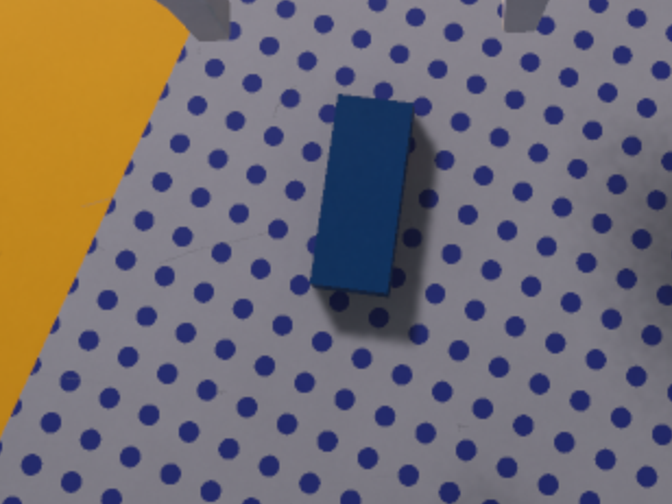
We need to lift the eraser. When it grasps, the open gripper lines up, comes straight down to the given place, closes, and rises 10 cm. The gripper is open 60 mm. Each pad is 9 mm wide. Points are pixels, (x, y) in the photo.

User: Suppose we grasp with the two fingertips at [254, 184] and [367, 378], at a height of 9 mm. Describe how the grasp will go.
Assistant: It slips out as the fingers close.
